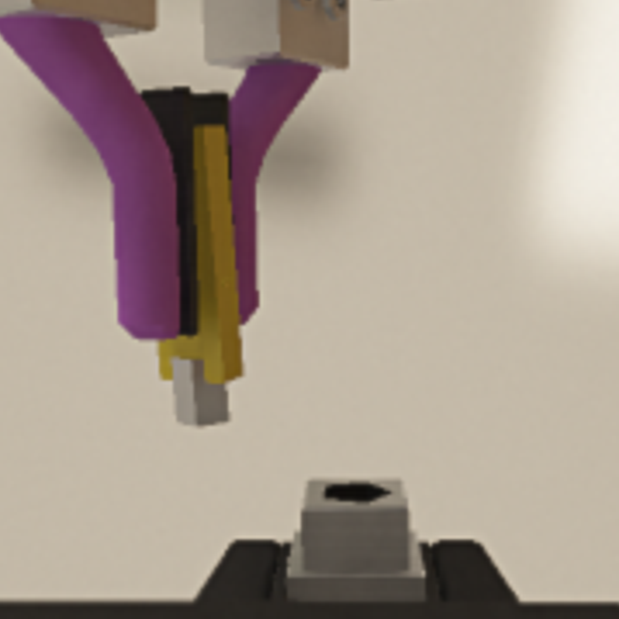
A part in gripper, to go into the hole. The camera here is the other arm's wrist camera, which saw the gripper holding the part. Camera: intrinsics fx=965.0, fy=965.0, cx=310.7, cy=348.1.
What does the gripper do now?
Swing the part's rear end 3 deg to the right, pivoting on its tip. Twist it 27 deg anticlockwise, as seen from its rear end. Shift the part 16.9 mm to the right and 24.1 mm toward the viewer. Then guide it straight in.

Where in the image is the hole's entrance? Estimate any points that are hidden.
[355, 492]

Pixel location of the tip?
[205, 420]

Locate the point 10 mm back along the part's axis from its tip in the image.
[199, 342]

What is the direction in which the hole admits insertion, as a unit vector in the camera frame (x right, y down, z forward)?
[0.01, 0.99, 0.15]

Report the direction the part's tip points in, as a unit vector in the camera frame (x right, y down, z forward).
[0.06, 0.98, 0.17]

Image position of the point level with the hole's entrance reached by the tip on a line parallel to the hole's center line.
[206, 439]

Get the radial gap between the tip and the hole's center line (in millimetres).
29.4 mm
